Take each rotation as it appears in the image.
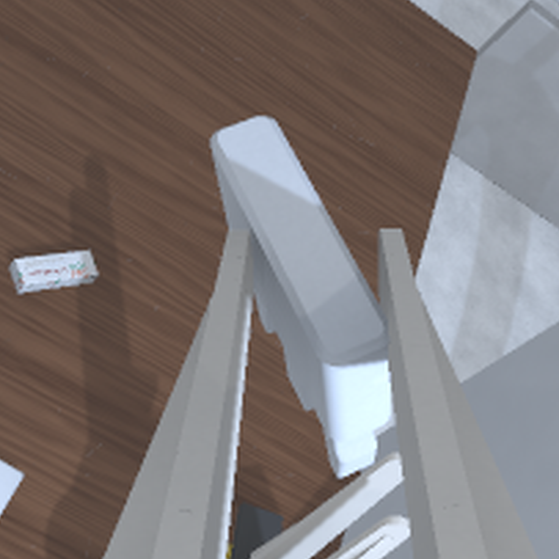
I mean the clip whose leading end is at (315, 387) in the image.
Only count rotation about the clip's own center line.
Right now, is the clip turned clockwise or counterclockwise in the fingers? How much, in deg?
counterclockwise, 23°
